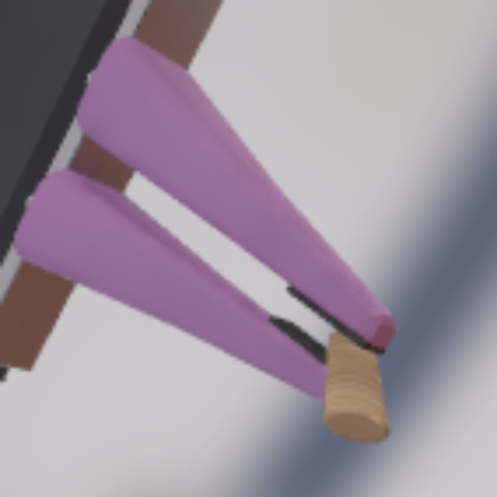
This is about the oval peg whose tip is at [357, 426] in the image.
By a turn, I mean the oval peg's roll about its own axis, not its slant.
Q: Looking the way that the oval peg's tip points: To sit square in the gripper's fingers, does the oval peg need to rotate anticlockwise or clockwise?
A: anticlockwise

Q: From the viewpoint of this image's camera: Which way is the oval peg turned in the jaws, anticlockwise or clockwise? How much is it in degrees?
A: 16° anticlockwise

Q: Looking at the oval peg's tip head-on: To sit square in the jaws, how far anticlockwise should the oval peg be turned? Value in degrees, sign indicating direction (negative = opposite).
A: -16
